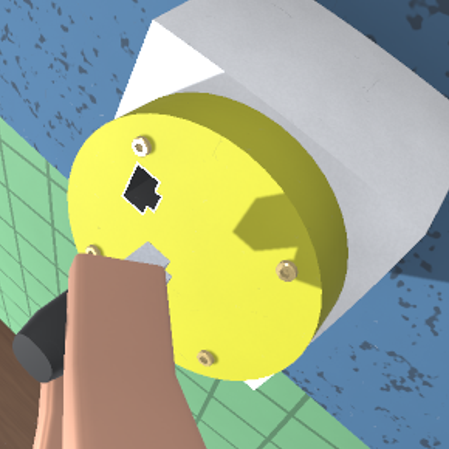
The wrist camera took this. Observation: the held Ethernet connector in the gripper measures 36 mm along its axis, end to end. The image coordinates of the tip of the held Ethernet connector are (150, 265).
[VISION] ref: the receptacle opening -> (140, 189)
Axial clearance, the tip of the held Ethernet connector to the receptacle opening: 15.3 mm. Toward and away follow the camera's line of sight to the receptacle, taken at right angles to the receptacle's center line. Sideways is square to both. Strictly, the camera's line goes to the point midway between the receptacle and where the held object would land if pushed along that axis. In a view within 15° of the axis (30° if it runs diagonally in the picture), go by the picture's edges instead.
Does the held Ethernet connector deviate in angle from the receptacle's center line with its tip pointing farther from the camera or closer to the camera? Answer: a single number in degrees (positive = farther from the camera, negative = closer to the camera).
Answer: 0

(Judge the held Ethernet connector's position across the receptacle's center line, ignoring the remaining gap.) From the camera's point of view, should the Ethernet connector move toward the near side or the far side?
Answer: Toward the far side.

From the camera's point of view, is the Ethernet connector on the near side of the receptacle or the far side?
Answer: The near side.
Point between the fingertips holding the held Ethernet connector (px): (100, 300)
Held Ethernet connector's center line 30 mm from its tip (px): (54, 341)
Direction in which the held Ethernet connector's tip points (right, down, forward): [0.66, -0.37, 0.65]
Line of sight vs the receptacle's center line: 48 degrees
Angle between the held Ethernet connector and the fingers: 43 degrees
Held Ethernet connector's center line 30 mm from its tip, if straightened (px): (54, 341)
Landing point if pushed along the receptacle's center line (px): (189, 233)
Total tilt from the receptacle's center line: 0 degrees
